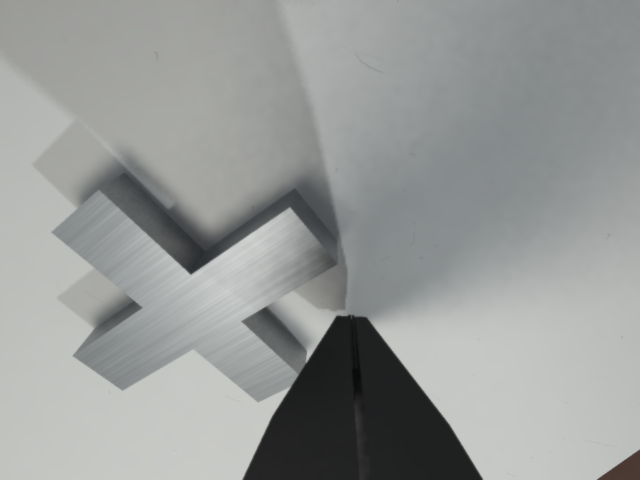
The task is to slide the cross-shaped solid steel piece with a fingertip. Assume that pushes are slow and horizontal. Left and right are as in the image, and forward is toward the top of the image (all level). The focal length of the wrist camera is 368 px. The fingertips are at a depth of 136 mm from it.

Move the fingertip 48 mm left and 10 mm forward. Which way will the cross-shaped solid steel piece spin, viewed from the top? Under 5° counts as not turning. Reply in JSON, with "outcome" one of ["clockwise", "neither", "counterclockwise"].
{"outcome": "neither"}
